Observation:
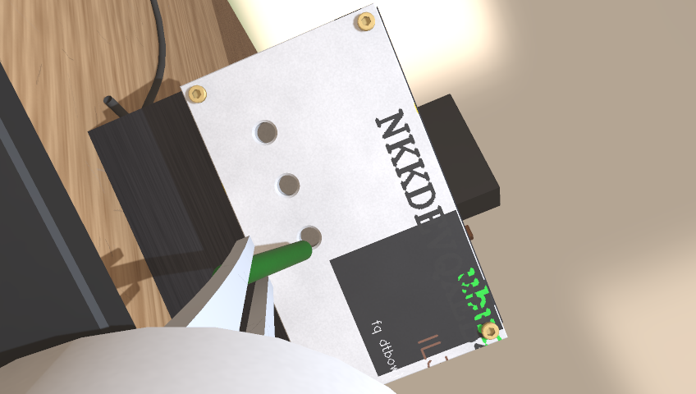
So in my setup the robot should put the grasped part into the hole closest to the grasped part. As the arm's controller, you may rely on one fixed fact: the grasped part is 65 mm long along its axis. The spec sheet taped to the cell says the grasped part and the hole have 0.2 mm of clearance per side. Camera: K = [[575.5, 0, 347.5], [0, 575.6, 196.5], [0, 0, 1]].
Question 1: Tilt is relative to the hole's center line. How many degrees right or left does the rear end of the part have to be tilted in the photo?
12° right.

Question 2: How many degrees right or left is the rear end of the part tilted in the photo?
12° left.

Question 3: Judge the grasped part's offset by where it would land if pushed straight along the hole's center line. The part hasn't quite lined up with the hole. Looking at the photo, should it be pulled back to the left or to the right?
It should be pulled back to the right.

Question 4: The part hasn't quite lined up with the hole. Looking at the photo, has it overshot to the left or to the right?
It has overshot to the left.

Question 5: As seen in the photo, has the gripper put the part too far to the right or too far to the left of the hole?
It has put it too far to the left.

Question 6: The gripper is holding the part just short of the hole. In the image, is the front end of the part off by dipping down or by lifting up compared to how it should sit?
down

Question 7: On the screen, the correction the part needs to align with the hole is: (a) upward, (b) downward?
(a) upward
